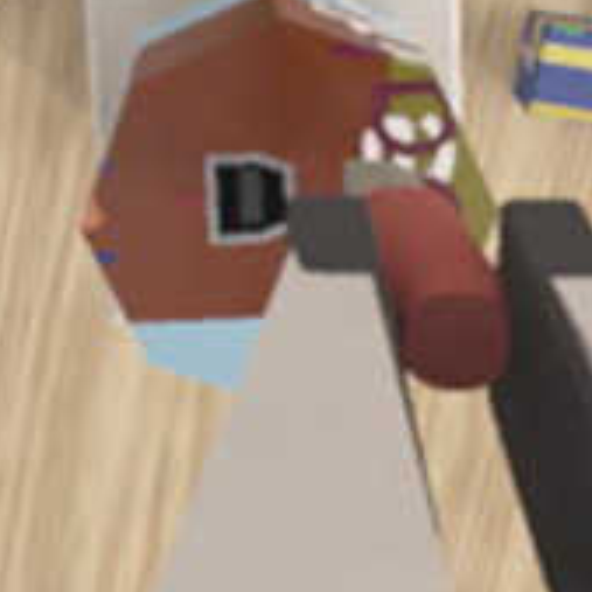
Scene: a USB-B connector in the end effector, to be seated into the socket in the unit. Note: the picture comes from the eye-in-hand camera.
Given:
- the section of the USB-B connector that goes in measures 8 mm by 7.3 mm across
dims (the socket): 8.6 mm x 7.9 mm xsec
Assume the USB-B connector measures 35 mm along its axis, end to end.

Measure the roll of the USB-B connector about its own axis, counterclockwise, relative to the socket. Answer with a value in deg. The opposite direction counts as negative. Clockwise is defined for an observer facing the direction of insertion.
-3
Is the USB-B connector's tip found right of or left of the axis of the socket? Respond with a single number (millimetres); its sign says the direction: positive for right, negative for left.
+14
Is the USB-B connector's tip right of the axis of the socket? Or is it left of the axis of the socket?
Right
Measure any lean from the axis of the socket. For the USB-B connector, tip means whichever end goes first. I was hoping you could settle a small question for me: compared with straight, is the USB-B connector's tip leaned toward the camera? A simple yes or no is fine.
No
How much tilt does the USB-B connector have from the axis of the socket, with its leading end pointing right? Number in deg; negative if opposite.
-3
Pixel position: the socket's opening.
(251, 198)
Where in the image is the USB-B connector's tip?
(379, 196)
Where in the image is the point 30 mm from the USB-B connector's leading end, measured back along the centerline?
(442, 315)
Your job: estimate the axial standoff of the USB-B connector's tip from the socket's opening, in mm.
7 mm
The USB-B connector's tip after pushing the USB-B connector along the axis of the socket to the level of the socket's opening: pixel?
(370, 170)
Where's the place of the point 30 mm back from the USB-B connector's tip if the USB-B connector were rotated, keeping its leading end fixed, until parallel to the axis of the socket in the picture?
(432, 351)
